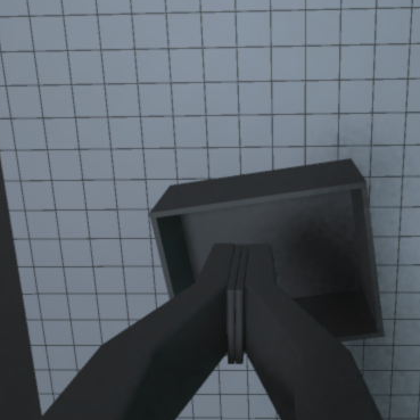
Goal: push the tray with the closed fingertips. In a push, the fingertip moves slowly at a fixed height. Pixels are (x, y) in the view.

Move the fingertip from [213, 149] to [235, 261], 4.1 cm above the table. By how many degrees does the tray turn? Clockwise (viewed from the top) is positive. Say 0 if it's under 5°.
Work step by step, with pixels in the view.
In the view, it goes mostly down.
The center of mass is at [270, 251]. Projected to the push's height, it's at [270, 263].
The push's line passes left of the center of mass.
Pushing down, left of the center of mass, turns it counterclockwise.
Answer: -19
